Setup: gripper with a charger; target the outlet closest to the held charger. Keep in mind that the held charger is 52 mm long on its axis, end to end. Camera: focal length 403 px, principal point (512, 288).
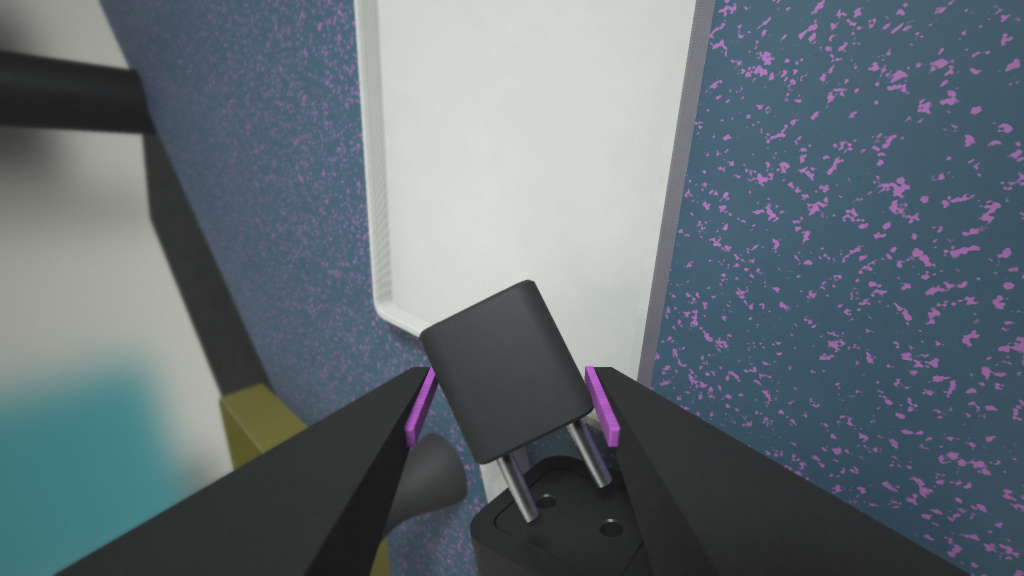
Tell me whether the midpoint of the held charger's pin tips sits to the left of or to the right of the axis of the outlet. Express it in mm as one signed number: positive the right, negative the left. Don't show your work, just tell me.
-1.5

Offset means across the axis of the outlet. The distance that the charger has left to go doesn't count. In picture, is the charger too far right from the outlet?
No

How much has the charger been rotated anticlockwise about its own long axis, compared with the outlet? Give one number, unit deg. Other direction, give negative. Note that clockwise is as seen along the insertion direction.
41.7

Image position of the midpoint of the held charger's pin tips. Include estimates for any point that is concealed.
(568, 501)

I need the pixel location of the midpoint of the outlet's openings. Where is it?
(576, 513)

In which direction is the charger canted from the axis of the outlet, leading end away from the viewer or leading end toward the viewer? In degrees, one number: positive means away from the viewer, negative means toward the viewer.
-13.6

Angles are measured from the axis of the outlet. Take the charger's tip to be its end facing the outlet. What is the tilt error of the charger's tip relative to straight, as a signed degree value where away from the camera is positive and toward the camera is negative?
-13.6°

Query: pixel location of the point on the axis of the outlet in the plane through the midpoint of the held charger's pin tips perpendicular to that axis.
(573, 492)

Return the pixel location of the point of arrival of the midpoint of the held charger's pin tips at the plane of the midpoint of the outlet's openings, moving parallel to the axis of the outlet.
(572, 523)

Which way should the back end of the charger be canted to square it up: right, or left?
It should be canted right.

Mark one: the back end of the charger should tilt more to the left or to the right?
right

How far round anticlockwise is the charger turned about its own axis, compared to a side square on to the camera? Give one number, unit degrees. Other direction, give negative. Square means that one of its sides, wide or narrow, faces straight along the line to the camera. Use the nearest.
-7.5

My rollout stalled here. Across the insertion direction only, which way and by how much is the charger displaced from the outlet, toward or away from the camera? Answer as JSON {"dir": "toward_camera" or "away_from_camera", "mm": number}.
{"dir": "toward_camera", "mm": 3.3}

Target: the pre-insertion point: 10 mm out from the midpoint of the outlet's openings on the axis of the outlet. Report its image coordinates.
(570, 476)

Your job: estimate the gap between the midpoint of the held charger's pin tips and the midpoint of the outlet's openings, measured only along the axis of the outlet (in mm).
5.8 mm

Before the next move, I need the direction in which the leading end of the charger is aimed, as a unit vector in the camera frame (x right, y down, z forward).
[0.44, 0.89, -0.13]

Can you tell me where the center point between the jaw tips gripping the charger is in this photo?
(512, 373)
